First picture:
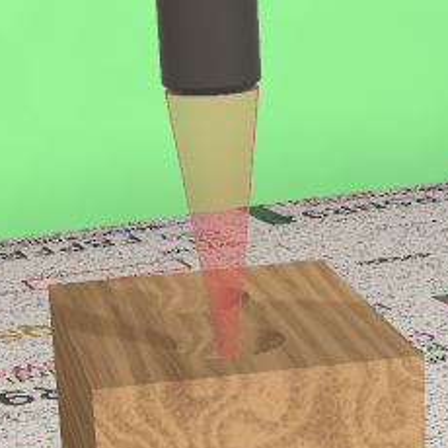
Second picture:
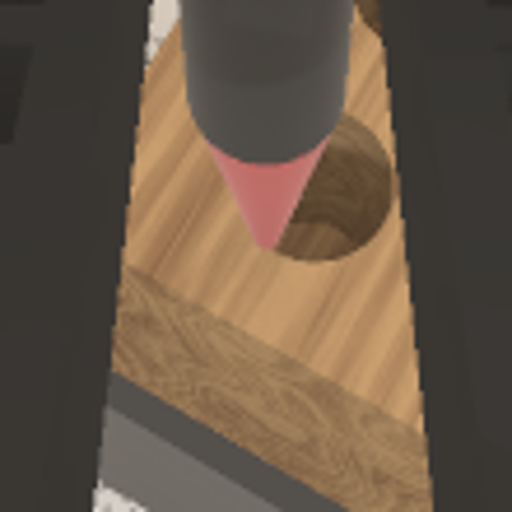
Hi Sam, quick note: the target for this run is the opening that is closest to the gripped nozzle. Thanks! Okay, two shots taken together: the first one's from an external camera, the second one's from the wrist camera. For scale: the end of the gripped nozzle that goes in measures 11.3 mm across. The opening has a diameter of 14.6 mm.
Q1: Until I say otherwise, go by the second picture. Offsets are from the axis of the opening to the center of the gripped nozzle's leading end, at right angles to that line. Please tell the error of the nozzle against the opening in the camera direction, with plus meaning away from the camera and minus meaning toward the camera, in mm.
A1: -5.3 mm

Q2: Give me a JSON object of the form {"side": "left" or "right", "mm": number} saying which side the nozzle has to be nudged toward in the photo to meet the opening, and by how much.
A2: {"side": "right", "mm": 4.1}

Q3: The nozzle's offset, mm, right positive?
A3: -4.1 mm
